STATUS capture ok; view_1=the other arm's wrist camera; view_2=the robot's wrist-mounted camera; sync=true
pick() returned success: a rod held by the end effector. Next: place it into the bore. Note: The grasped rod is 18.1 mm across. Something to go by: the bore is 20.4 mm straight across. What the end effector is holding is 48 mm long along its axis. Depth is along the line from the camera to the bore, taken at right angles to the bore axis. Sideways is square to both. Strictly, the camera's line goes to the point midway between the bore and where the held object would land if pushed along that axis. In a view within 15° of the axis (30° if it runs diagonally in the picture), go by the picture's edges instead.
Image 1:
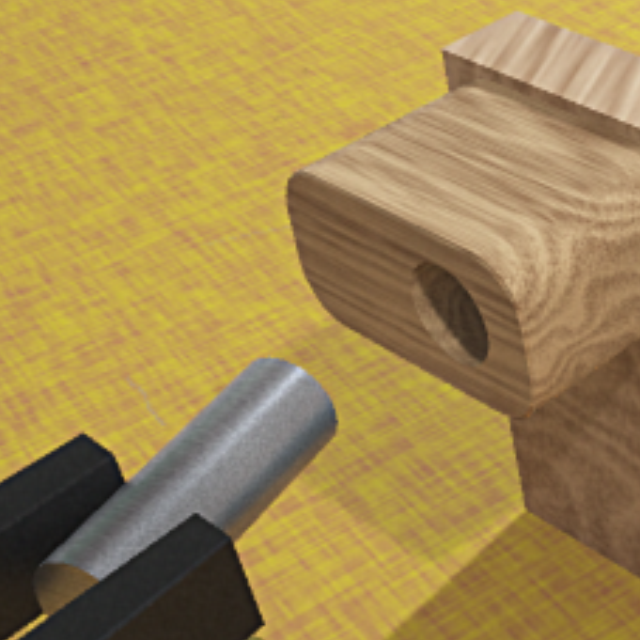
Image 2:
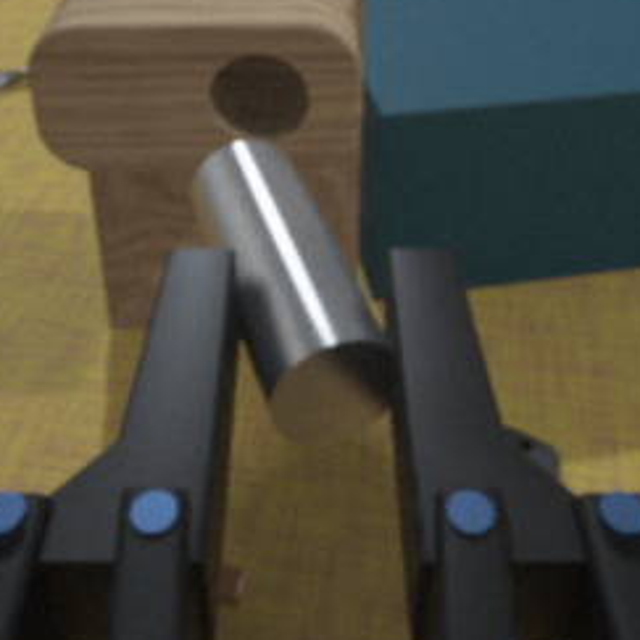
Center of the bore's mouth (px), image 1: (449, 314)
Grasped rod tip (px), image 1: (290, 402)
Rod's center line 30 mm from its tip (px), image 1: (169, 525)
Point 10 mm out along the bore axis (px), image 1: (403, 342)
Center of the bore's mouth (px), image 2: (258, 99)
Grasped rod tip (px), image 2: (243, 186)
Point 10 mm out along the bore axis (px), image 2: (256, 125)
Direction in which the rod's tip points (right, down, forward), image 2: [-0.31, -0.48, 0.82]
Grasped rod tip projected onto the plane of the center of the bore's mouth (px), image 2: (253, 95)
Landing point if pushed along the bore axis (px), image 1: (444, 307)
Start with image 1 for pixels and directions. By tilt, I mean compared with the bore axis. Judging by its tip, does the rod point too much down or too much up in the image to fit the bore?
up
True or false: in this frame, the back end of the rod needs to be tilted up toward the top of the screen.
True
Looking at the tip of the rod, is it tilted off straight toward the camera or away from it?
Away
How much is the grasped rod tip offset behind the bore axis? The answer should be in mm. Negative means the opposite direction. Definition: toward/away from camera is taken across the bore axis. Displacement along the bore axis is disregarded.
0
